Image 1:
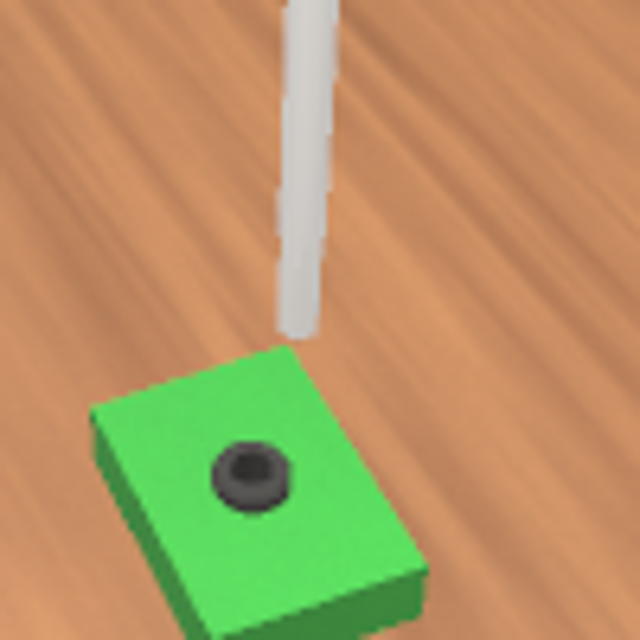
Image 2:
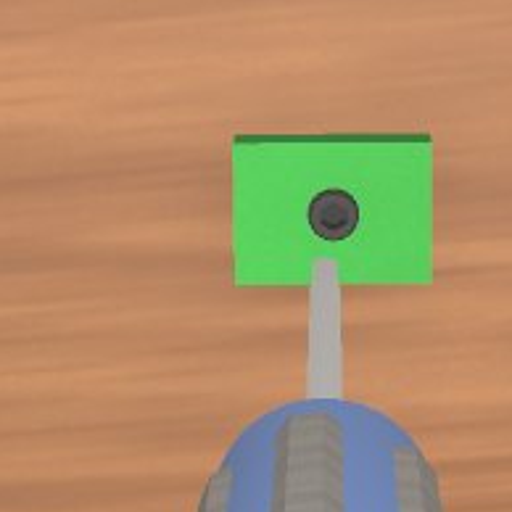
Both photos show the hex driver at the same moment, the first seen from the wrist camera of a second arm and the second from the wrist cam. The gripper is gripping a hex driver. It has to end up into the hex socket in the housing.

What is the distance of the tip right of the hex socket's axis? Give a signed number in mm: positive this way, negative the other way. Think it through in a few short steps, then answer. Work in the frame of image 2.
Tip at [325, 269], hex socket at [333, 216]
Gap along the axis ≈ 16.8 mm
Pushed straight in, it lands at [325, 239]
Its miss has a component of 8.2 px left
Scale that way ≈ 8.01 px/mm
Offset = 8.2 / 8.01 = 1.0 mm
=> -1.0
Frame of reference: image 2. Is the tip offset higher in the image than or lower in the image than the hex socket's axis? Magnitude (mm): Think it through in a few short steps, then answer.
Tip at [325, 269], hex socket at [333, 216]
Gap along the axis ≈ 16.8 mm
Pushed straight in, it lands at [325, 239]
Its miss has a component of 23.0 px down in the image
Scale that way ≈ 7.85 px/mm
Offset = 23.0 / 7.85 = 2.9 mm
=> 2.9 mm lower
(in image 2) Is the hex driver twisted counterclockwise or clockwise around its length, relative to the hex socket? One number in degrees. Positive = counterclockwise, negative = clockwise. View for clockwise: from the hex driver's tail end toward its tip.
0
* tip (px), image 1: [297, 326]
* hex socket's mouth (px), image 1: [252, 468]
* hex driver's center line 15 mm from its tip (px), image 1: [304, 183]
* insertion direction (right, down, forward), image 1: [0.10, 0.71, 0.70]
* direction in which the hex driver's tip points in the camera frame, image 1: [0.10, 0.71, 0.70]
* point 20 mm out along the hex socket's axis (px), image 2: [334, 250]
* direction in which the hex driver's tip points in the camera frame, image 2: [0.00, -0.21, 0.98]
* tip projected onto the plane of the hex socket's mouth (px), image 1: [291, 467]
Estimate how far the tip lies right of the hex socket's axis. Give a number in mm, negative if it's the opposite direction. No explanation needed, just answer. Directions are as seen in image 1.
3.1
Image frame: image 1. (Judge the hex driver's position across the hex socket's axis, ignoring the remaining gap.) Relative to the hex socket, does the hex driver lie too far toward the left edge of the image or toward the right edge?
It lies too far toward the right edge.
